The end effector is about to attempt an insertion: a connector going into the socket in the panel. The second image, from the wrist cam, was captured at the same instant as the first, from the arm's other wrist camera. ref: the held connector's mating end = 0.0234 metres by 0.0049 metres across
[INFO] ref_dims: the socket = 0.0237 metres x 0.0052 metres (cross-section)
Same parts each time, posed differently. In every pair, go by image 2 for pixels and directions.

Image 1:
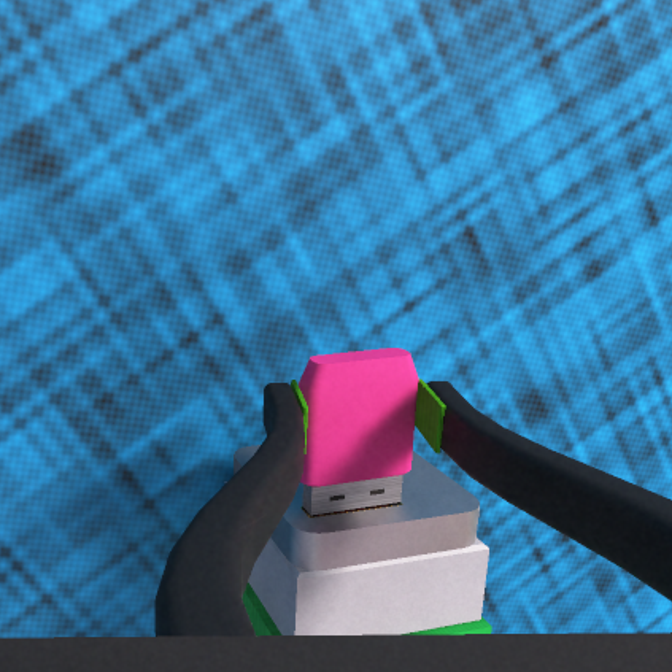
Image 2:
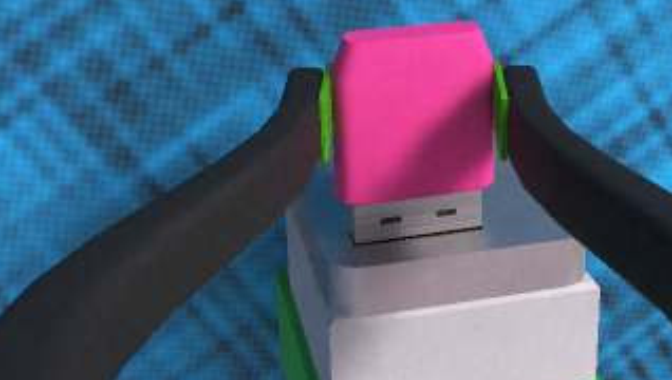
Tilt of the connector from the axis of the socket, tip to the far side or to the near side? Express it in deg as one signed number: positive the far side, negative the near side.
0.3
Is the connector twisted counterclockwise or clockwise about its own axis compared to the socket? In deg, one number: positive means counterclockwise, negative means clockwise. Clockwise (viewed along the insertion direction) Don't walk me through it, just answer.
0.0
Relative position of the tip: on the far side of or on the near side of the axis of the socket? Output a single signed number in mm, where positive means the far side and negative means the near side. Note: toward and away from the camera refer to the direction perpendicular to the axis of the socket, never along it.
0
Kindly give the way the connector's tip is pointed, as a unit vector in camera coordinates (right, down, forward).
[0.02, 0.95, 0.32]

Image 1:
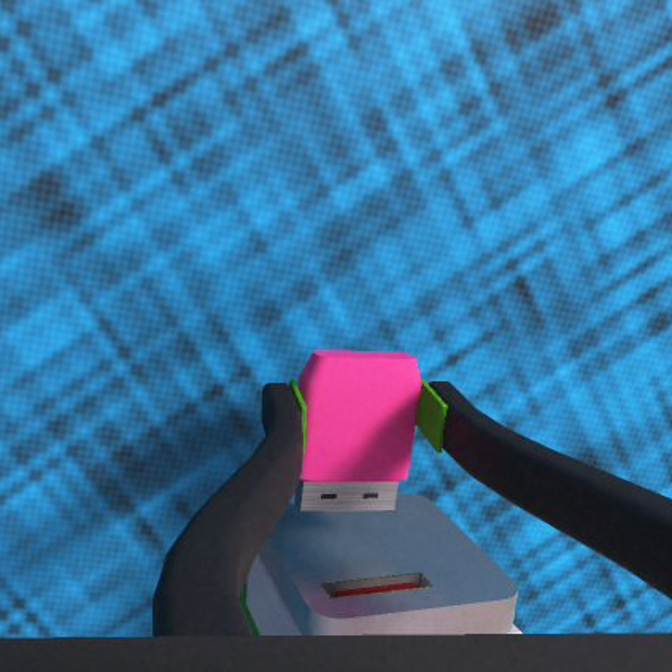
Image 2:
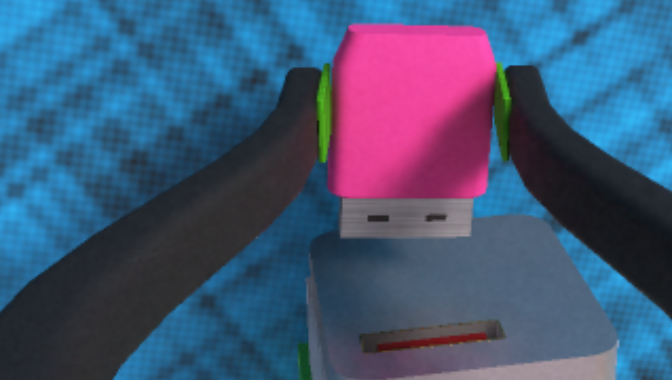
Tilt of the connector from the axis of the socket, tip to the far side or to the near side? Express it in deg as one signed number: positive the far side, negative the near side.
-3.4
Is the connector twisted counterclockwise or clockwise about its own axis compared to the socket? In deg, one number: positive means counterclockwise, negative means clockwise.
-1.3
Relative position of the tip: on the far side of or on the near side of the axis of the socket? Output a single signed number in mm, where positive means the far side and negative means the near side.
16
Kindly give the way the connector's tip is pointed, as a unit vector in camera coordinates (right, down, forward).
[-0.06, 0.96, 0.27]
